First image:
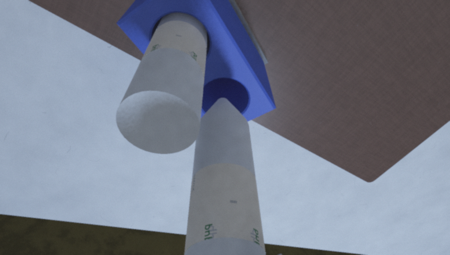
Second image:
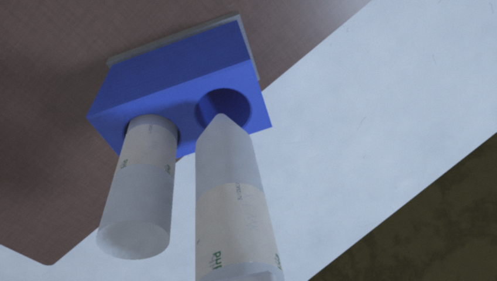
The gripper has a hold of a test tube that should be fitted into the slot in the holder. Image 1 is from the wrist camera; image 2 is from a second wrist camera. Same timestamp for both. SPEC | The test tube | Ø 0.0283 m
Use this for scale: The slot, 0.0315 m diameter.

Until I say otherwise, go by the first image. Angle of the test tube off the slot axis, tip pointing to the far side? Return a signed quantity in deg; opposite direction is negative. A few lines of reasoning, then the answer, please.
Tip at (222, 102)
50 mm back along its center line: (223, 164)
If it were straight, that would be at (223, 164)
The difference has a component of 0.0 px to the near side
At about 1.41 px/mm, that's 0.0 / 1.41 = 0.0 mm
Its rear end leans asin(0.0 / 50) = 0° that way
Answer: 0

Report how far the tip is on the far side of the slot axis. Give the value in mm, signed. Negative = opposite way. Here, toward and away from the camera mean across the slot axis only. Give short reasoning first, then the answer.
The first image: tip at (222, 102), slot at (224, 100)
The second image: tip at (220, 118), slot at (223, 113)
Let g be the gap along the axis, d the offset away from the first image's camera, and s the offset to the right in the first image
s ≈ -0.8 mm
In the first image it looks 1.1 mm out along the axis: 0.57 g + 0.82 d = 1.1
In the second image it looks -1.9 mm across the axis (right is positive): 0.95 d + 0.3 s = -1.9
Solving: g = 4.4 mm, d = -1.7 mm
Answer: -1.7
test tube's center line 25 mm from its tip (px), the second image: (224, 147)
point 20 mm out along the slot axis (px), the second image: (226, 134)
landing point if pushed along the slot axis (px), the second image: (220, 114)
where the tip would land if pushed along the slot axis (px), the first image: (222, 98)

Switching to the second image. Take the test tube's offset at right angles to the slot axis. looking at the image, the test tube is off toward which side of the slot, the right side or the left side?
the left side

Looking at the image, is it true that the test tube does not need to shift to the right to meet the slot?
No
